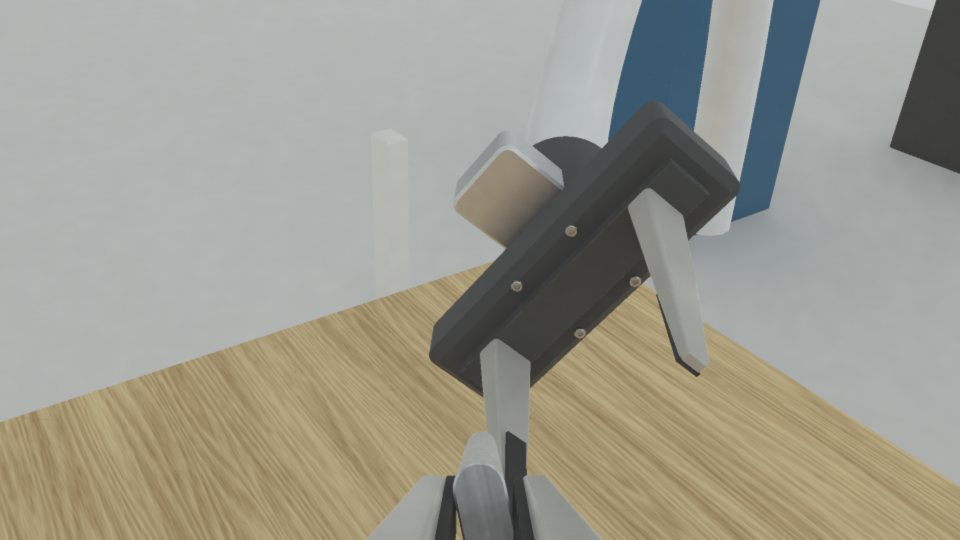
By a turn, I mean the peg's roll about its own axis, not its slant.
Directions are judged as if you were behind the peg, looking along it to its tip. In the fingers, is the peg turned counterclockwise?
yes
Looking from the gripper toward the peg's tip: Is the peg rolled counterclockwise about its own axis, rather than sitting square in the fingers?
yes
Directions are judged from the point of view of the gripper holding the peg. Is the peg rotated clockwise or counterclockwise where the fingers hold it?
counterclockwise
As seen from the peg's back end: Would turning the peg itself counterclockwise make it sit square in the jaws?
no
